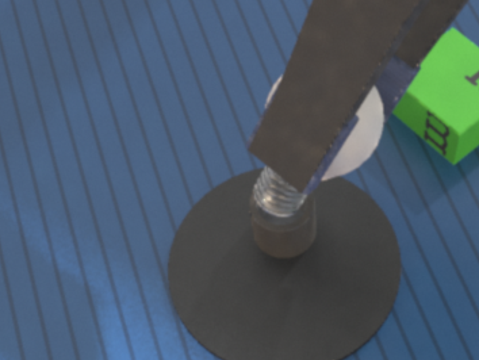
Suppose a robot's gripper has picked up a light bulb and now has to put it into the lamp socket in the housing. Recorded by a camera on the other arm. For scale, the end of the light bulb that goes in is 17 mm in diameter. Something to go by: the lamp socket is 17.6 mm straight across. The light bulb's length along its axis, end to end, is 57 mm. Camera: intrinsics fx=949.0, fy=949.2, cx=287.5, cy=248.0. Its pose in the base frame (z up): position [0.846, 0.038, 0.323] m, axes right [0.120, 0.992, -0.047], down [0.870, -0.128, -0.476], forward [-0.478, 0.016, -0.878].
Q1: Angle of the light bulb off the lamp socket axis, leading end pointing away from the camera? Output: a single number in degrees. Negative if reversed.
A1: -11.6
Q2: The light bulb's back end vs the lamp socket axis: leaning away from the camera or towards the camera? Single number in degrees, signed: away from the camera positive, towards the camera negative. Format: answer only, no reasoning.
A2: 11.6
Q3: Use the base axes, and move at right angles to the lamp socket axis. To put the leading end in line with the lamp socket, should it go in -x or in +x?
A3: -x
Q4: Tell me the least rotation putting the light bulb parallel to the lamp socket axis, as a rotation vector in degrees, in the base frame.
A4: [28, 10, 0]
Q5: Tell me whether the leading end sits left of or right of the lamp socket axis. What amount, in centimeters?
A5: left, 0.22 cm
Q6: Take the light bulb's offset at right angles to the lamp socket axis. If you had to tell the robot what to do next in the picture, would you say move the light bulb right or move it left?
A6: I'd say move it right.
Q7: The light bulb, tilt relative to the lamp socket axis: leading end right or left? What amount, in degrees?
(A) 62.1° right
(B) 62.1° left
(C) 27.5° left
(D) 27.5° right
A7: C
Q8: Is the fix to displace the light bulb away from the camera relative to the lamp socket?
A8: Yes
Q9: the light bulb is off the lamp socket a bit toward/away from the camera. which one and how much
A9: toward, 1.5 mm
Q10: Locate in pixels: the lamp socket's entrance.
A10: [281, 202]
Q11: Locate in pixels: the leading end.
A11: [275, 199]
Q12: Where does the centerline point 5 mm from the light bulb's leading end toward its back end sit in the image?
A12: [281, 189]
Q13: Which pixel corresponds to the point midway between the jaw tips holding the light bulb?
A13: [315, 138]
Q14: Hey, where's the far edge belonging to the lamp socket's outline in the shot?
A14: [279, 181]
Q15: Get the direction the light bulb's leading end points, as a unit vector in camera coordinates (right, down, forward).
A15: [-0.40, 0.62, 0.68]
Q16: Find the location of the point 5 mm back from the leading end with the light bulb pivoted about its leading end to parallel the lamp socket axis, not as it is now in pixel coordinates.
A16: [274, 191]
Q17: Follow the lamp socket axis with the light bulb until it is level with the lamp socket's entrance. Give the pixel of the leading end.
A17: [276, 207]
